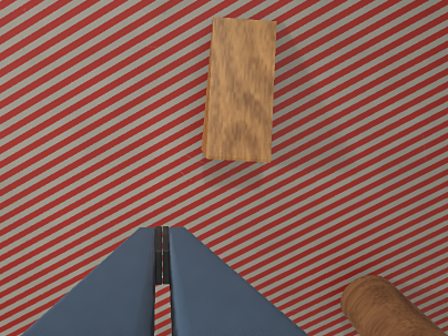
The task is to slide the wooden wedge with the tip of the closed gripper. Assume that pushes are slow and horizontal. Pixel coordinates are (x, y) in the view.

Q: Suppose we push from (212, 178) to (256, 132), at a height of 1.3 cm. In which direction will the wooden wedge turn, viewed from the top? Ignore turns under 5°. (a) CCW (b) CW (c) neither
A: a
